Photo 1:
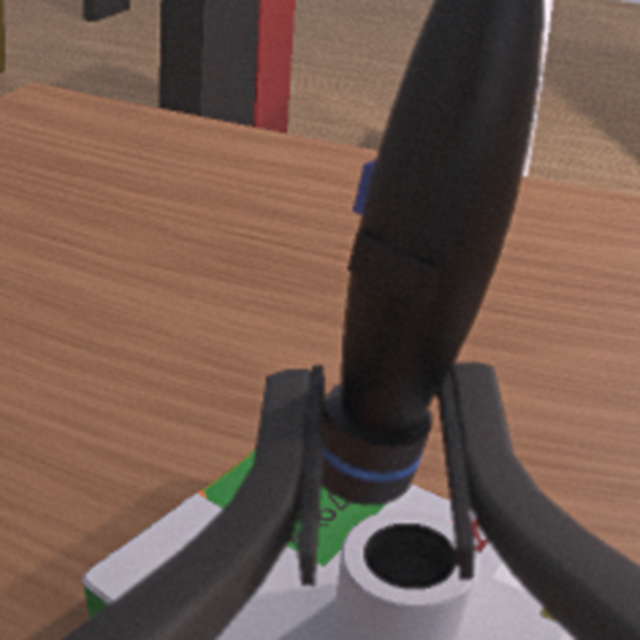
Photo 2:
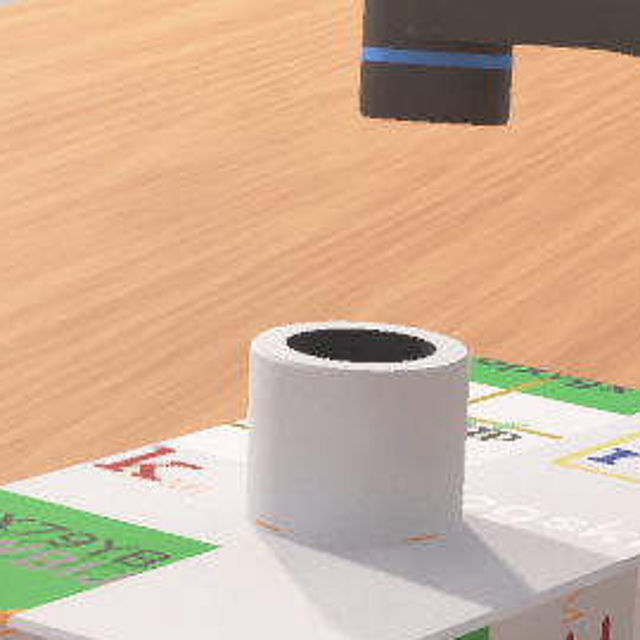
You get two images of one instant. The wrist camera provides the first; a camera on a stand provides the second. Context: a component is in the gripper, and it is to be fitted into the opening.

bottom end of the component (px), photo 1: [360, 471]
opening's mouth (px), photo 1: [410, 555]
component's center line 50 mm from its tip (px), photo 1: [463, 114]
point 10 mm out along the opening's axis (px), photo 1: [419, 510]
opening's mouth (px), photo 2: [361, 345]
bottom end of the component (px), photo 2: [433, 120]
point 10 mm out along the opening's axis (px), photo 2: [365, 239]
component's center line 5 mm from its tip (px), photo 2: [436, 63]
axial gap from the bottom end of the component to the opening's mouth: 22.9 mm
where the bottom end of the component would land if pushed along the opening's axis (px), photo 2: [421, 372]
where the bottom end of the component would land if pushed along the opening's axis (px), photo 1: [346, 581]
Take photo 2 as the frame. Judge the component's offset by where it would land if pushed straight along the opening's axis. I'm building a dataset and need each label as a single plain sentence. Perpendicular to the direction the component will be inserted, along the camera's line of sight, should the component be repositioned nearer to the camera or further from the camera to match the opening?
It should be repositioned further from the camera.
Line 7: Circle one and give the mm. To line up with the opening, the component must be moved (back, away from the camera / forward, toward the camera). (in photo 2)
Back, away from the camera, 9.7 mm
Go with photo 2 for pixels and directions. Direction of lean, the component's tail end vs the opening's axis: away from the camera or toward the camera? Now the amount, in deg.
away, 7.5°
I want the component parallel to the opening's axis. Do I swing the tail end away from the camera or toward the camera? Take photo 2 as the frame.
toward
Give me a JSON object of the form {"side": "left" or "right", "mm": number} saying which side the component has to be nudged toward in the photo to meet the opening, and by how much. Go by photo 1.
{"side": "right", "mm": 8.6}
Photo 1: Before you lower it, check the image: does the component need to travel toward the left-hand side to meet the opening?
No
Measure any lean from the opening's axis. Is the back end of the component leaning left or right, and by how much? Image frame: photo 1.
Right, 7.4°
